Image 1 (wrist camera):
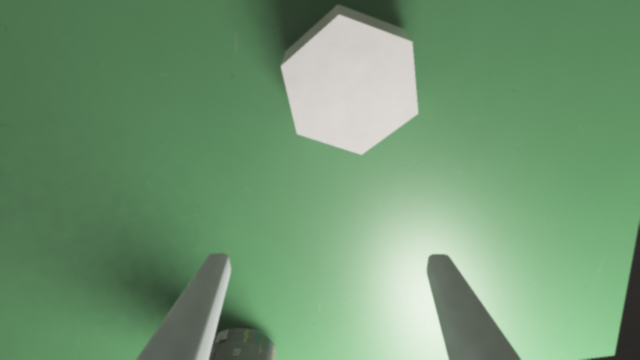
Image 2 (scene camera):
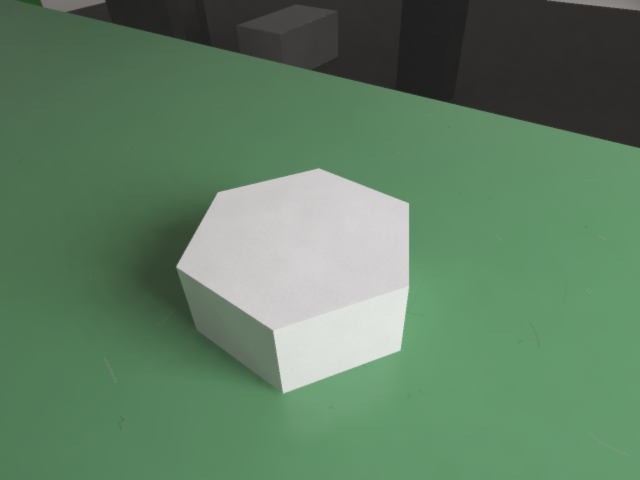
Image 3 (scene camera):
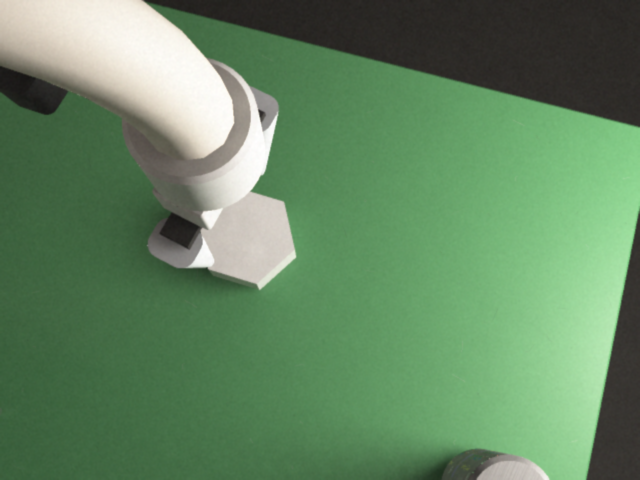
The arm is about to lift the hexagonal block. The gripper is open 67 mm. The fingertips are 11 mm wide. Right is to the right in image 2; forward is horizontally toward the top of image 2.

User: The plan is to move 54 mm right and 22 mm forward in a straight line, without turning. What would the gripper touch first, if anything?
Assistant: Nothing
